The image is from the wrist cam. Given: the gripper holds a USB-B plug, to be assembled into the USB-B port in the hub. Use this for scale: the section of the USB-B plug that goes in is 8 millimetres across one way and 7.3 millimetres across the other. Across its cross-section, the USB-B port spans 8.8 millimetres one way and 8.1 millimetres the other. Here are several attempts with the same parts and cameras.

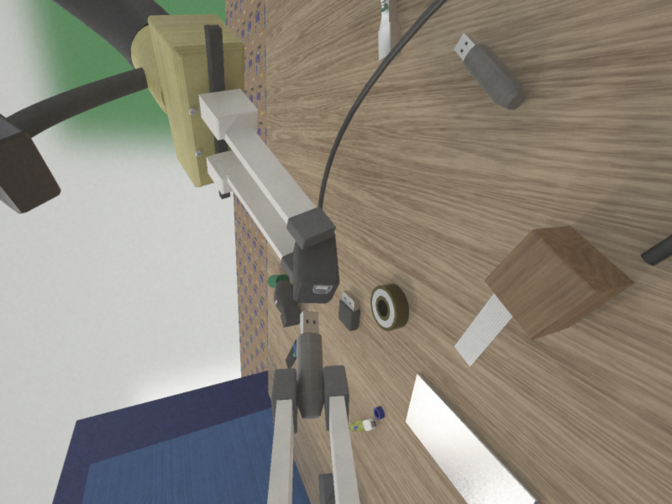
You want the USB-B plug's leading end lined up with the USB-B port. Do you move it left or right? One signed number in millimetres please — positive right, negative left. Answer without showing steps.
8
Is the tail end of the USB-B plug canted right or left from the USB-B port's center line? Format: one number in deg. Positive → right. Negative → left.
0
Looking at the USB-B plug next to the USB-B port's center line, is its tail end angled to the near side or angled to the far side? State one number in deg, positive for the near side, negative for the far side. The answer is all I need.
0
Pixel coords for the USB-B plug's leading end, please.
[308, 313]
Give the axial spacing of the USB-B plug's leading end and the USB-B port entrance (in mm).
14 mm

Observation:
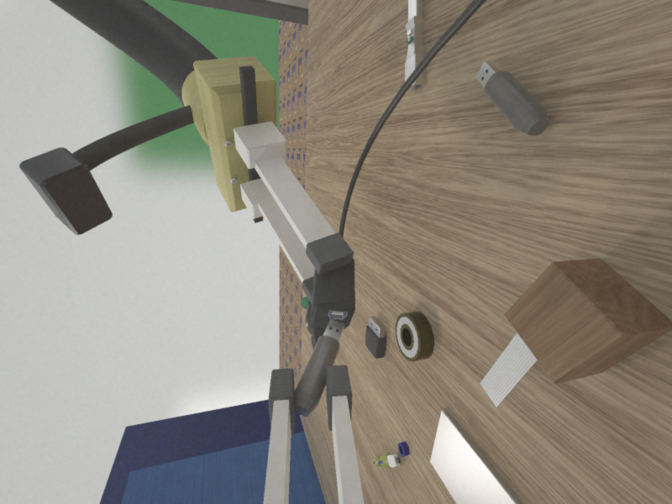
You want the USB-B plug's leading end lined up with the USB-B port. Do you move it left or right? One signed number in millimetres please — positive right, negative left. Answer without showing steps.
0
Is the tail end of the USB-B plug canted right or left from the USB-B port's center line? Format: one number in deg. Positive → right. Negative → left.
-18
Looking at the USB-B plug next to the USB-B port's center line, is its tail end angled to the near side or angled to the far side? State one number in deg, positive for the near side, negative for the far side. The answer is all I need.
13
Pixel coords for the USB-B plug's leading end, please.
[337, 325]
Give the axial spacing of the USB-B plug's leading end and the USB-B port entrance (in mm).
5 mm

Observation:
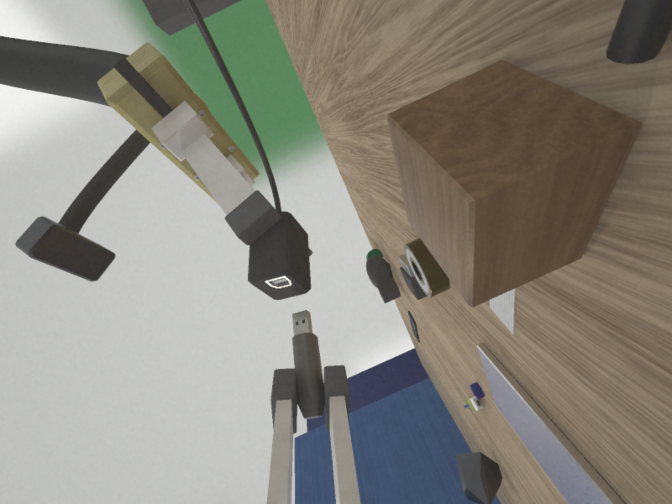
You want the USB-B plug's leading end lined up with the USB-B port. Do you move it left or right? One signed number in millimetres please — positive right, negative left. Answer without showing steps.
-10
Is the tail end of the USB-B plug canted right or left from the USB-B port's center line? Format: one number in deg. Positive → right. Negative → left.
3
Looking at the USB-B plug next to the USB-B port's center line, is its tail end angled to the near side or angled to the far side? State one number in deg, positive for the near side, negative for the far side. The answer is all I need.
1
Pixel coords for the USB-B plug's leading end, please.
[302, 313]
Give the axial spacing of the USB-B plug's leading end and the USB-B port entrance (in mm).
7 mm

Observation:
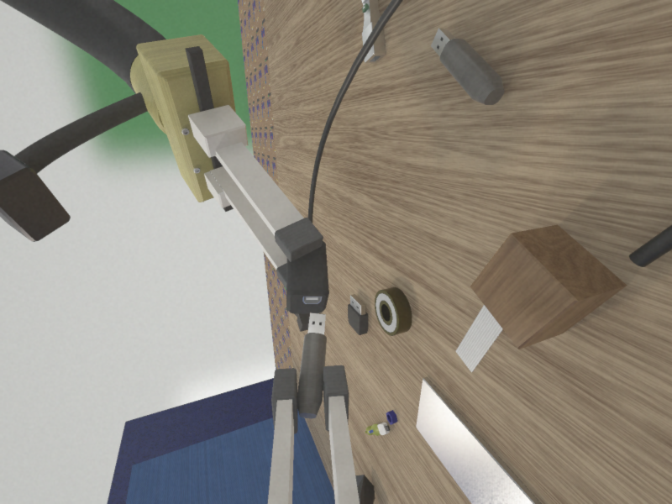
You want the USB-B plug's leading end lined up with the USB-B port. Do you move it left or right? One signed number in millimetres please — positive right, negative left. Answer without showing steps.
-2
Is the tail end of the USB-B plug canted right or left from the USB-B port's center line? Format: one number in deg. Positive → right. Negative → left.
-7
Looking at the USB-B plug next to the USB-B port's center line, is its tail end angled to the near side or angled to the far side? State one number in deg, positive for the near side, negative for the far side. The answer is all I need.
7
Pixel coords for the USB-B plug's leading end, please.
[317, 316]
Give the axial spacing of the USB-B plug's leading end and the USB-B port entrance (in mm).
9 mm

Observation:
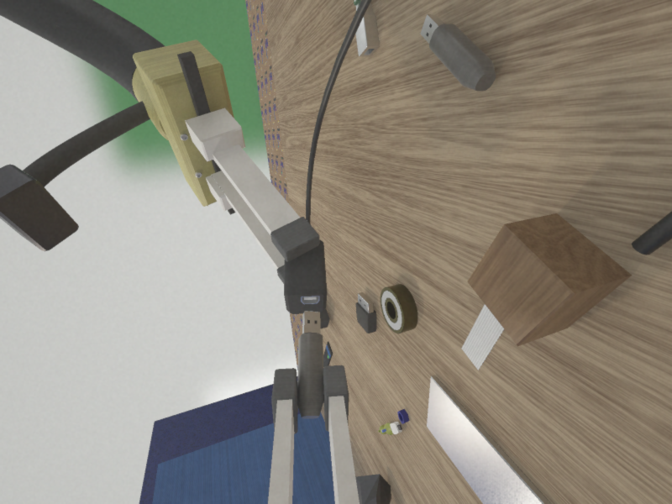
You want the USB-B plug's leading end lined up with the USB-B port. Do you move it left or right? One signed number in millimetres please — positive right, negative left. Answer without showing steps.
0
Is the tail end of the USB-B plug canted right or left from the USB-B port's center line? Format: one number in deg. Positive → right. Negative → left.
-2
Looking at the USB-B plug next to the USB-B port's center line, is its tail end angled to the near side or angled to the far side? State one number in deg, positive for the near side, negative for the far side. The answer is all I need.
1
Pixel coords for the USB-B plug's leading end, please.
[310, 314]
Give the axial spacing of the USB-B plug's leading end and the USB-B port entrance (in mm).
9 mm

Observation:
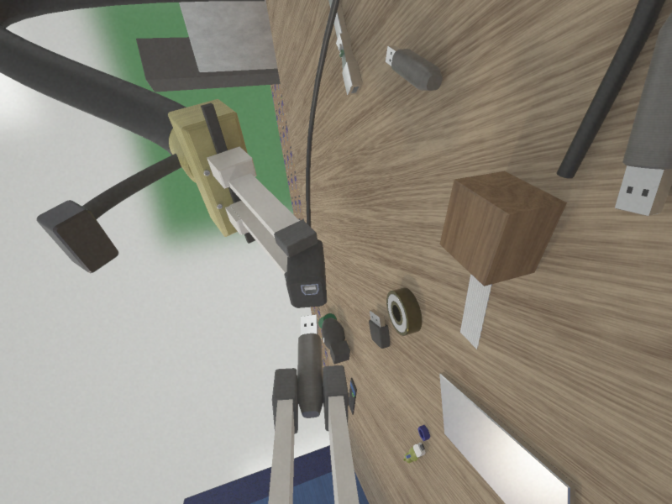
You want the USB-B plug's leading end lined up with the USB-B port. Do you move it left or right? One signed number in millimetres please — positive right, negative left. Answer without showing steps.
0
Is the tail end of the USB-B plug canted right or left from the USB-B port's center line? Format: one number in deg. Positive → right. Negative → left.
0
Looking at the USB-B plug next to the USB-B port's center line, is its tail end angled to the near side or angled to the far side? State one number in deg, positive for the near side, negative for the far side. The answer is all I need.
0
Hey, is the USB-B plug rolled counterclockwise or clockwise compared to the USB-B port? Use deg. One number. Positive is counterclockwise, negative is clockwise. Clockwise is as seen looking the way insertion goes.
4
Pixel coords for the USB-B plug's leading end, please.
[309, 319]
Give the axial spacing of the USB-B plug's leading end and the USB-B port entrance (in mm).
22 mm

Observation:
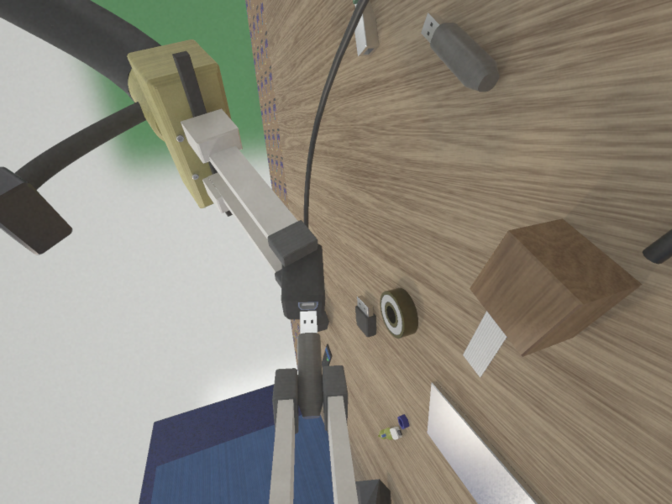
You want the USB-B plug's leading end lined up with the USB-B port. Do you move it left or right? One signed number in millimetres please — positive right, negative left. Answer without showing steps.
0
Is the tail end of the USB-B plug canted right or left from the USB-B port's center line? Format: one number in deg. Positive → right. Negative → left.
0
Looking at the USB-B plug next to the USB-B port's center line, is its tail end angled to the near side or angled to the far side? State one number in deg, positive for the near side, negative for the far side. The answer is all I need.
0
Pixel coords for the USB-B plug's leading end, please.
[308, 313]
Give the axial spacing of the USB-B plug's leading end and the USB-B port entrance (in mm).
4 mm
